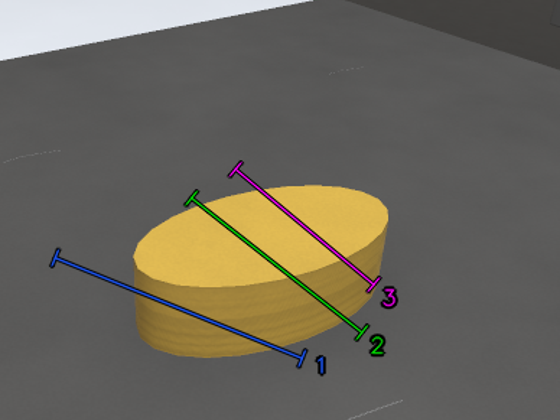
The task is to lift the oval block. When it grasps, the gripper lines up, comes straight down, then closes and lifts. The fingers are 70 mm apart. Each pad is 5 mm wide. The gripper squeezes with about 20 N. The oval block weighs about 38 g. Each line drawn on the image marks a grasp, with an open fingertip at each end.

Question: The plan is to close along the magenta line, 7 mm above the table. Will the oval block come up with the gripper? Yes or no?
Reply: No
